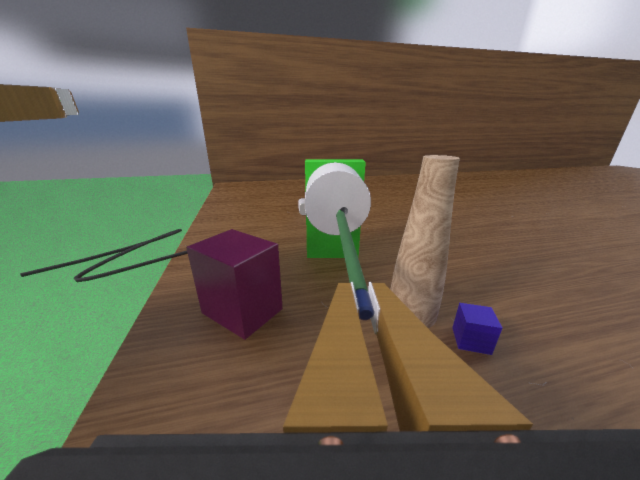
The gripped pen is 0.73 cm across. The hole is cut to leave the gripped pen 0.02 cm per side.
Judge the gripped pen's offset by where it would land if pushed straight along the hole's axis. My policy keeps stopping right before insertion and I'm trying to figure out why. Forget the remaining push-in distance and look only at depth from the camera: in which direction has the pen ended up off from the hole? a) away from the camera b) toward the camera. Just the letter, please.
b
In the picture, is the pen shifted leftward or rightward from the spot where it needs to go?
It's shifted leftward.
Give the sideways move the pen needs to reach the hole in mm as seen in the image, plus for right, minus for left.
+3.6 mm
